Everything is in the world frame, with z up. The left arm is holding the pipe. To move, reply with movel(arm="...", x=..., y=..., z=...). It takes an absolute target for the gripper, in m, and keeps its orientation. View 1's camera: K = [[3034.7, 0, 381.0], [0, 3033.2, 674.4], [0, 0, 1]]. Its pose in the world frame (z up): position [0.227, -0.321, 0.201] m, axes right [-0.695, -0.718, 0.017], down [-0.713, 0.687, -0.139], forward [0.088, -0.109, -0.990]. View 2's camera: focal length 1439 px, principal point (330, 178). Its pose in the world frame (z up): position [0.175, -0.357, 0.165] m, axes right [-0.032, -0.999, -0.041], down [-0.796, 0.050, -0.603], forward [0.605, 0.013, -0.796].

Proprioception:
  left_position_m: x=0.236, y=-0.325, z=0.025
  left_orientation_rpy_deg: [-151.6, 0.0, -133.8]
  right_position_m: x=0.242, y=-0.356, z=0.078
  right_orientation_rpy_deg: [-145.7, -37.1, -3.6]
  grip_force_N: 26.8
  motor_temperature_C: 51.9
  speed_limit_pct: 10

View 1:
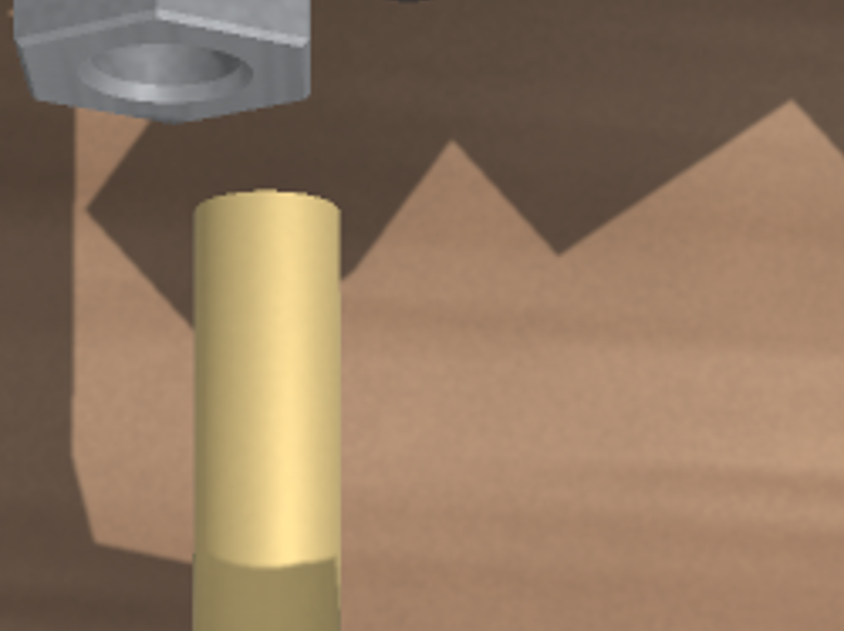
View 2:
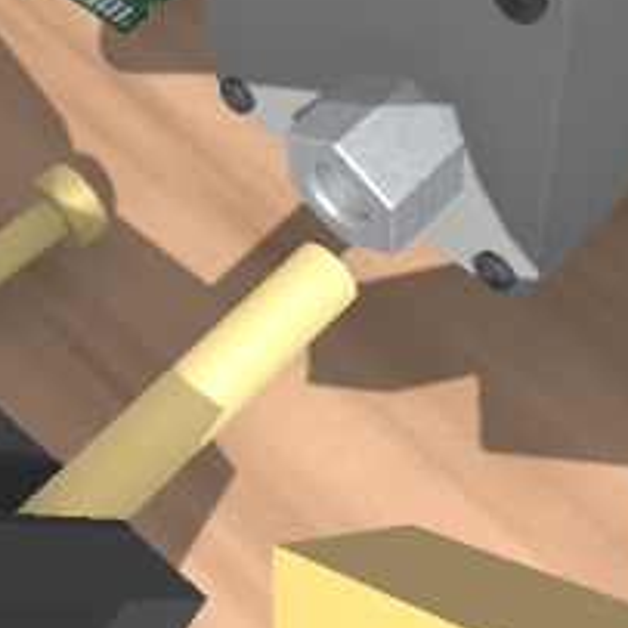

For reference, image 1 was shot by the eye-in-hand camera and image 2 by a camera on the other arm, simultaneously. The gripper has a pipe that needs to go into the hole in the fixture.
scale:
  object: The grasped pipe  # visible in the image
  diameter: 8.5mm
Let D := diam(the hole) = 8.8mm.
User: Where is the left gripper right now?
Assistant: x=0.236, y=-0.325, z=0.025
